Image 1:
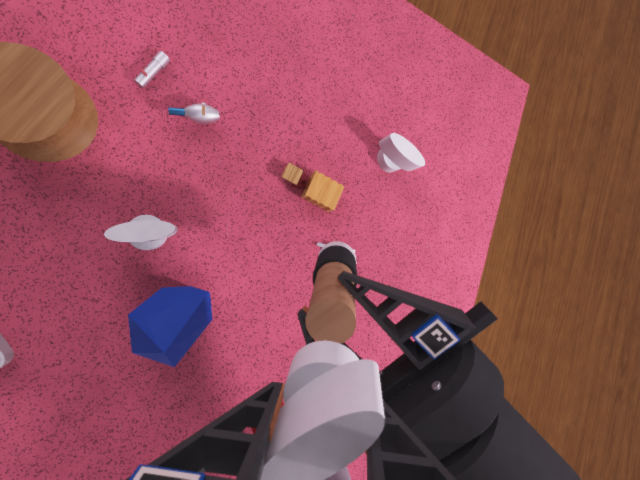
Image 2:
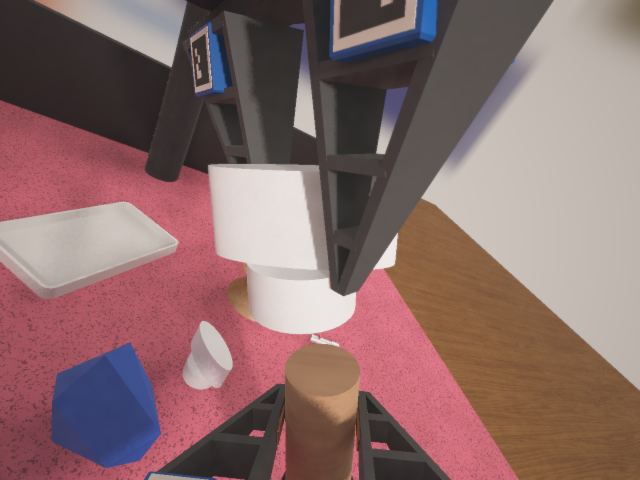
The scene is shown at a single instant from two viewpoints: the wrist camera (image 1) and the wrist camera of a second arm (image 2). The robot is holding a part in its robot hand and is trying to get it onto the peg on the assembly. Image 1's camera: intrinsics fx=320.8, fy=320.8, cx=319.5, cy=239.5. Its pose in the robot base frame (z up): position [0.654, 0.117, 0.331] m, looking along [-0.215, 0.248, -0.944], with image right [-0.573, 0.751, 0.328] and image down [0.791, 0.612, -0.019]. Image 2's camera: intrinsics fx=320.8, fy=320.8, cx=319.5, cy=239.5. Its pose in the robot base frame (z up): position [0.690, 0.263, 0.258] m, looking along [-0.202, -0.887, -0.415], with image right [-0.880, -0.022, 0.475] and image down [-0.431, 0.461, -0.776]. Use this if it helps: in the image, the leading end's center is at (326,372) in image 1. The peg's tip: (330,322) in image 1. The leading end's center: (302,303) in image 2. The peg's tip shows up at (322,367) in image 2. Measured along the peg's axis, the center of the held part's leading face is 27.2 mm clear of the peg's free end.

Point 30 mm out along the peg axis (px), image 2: (325,287)
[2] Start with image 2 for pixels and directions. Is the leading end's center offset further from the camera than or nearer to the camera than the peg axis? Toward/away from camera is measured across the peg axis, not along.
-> Nearer
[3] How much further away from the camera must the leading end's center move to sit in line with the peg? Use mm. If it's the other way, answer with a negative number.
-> 5
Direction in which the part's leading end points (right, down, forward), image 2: [-0.02, 0.95, 0.31]
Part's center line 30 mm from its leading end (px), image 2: (302,203)
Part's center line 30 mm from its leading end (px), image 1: (319,430)
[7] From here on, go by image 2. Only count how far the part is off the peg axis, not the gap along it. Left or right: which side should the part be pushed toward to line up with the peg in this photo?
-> right
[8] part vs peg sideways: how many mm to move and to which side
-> 7 mm, right
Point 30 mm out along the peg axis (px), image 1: (327,358)
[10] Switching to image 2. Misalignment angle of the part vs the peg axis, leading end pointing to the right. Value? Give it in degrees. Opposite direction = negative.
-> 1
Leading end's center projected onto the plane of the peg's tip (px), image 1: (329,338)
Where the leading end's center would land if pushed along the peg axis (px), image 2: (301,378)
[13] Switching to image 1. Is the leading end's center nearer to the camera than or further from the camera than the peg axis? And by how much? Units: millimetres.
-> Further, 9 mm
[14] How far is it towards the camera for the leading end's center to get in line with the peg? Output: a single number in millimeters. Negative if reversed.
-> 9
